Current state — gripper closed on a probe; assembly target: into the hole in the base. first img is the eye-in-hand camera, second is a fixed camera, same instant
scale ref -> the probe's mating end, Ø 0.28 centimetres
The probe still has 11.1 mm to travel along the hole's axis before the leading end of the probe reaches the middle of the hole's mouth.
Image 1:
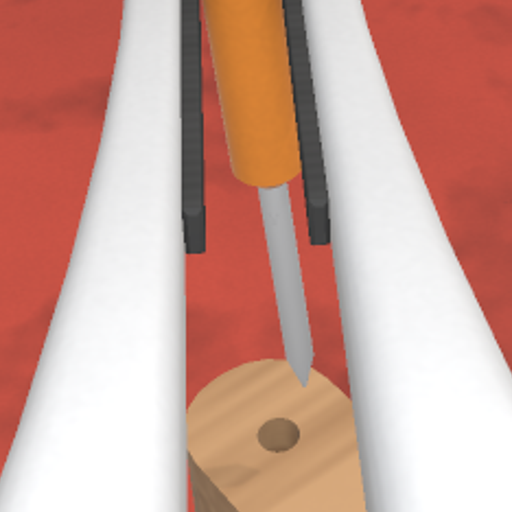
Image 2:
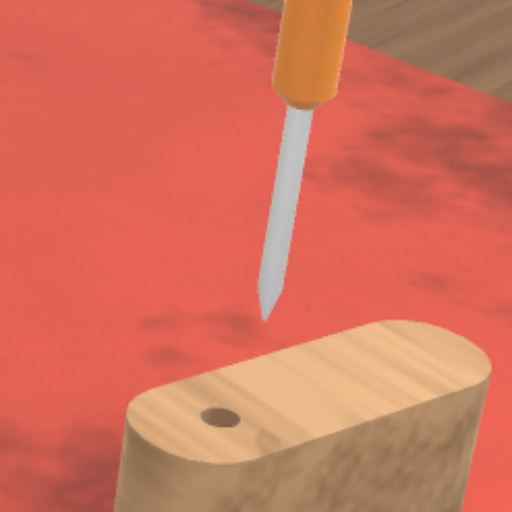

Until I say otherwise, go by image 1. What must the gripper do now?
Tilt the probe's tail end 2.9° right, pivoting on its bottom. Move the probe 3.2 mm left and 4.0 mm to the far side. Then push it straight in.
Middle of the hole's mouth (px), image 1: (278,434)
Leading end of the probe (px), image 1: (304,385)
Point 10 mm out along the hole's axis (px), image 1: (271,366)
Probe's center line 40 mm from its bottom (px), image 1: (252,61)
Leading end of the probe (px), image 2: (264,319)
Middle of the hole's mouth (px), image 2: (220,417)
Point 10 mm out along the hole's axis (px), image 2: (232,340)
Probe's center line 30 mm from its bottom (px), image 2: (305,76)
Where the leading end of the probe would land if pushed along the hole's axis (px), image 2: (250,405)
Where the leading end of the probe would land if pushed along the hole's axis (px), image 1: (311,462)
